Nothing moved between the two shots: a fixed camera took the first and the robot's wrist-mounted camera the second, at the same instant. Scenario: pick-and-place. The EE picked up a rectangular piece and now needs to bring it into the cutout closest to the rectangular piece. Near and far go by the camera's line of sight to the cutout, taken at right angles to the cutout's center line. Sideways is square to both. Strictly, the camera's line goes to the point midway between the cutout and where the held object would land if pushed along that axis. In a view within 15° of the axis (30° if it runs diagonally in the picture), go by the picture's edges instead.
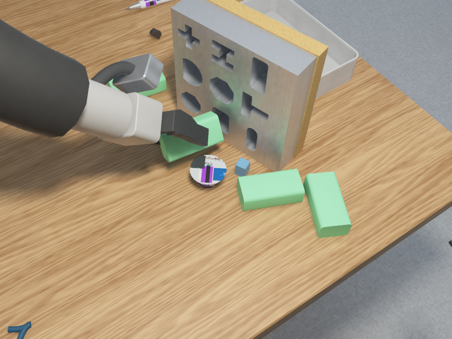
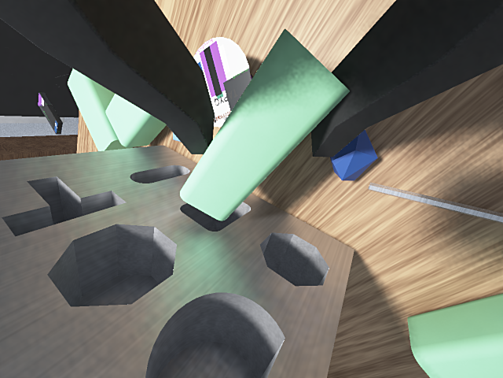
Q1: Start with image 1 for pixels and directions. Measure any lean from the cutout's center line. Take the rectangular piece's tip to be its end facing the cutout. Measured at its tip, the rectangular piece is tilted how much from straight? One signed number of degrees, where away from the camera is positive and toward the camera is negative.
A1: -12.5°

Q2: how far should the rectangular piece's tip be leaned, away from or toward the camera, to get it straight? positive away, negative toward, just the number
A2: +12.5°

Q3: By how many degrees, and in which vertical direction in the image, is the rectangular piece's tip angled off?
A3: 21.1° down

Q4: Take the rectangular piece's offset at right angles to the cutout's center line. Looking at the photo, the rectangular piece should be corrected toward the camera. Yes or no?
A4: No

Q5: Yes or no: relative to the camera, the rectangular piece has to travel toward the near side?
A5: No
